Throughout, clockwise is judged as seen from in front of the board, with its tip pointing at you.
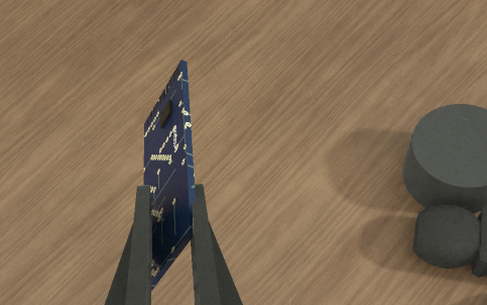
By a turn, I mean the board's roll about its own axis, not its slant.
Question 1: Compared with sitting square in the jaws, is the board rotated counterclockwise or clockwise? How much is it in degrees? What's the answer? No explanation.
counterclockwise, 27°
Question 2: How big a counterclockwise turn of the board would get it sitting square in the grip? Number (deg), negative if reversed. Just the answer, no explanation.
-27
